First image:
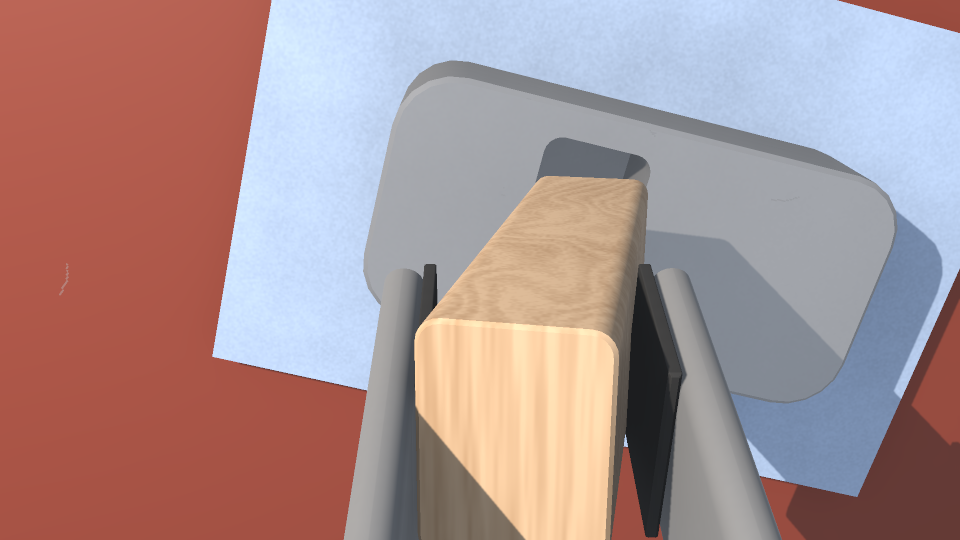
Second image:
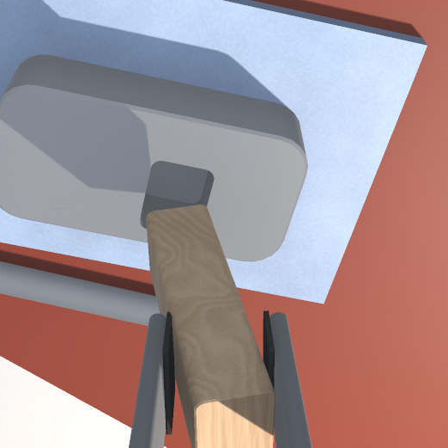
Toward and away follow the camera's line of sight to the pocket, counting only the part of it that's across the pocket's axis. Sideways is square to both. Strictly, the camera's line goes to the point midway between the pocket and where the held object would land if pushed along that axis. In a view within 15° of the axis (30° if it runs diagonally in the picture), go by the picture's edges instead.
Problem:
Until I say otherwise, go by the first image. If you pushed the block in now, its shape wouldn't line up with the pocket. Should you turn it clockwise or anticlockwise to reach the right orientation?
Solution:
Turn it clockwise.

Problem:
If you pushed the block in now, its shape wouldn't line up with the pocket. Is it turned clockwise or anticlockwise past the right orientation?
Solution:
It's turned anticlockwise past it.

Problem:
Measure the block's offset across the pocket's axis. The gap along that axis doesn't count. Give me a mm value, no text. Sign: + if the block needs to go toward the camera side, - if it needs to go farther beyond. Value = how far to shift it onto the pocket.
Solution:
-1

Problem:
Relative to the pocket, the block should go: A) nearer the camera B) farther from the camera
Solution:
B

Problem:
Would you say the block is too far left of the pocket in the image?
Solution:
Yes

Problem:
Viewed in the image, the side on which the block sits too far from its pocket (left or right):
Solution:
Left

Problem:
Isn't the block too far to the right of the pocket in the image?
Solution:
No

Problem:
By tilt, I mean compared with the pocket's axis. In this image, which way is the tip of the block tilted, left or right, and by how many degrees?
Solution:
Right, 10.2 degrees

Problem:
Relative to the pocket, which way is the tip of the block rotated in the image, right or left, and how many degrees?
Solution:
Right, 10.2 degrees

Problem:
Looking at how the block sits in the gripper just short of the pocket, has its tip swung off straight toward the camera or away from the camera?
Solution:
Its tip has swung 7.9° away from the camera.
